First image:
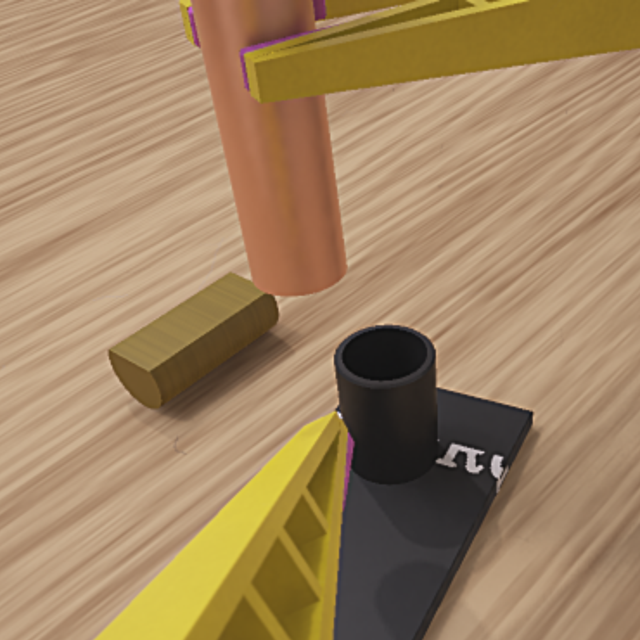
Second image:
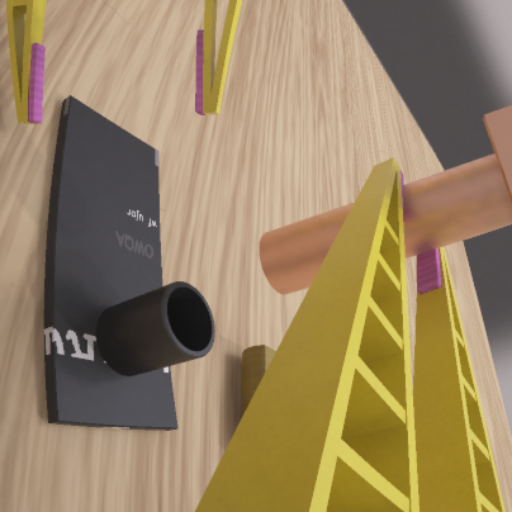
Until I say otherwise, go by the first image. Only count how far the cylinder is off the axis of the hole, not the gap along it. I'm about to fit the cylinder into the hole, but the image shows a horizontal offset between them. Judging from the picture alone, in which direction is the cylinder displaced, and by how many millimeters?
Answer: Left, 12 mm.
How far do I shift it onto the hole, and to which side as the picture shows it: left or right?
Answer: 12 mm to the right
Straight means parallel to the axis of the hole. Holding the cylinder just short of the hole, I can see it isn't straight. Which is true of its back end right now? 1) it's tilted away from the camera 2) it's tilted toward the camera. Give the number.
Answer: 1
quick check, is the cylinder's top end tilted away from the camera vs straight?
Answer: yes
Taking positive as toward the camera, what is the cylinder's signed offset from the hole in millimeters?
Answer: +4 mm
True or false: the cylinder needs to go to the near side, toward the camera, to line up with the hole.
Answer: False
